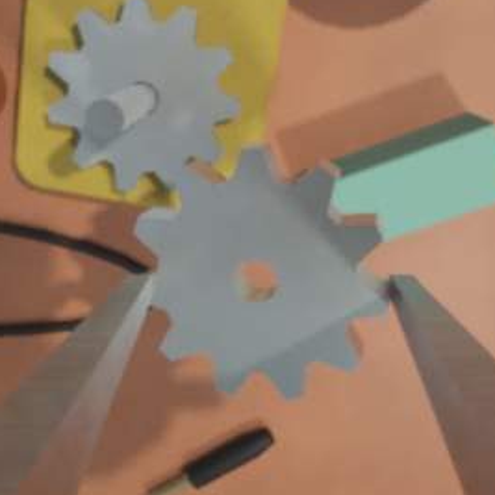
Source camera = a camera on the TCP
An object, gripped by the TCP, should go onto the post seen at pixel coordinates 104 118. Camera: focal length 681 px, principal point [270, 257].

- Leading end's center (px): [263, 268]
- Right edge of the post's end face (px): [123, 118]
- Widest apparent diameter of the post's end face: 41 px
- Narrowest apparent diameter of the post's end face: 37 px
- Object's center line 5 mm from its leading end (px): [258, 277]
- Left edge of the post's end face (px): [84, 118]
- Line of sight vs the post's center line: 15°
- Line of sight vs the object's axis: 22°
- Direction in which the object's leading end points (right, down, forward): [0.20, -0.30, 0.93]
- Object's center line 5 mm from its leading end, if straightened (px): [263, 277]
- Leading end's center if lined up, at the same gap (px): [93, 124]
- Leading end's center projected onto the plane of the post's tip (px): [264, 255]
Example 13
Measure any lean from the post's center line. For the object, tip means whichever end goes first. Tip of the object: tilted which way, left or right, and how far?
11° to the right
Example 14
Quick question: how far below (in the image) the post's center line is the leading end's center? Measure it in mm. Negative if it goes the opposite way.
28
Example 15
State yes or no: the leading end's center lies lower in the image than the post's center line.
Yes
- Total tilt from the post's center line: 11°
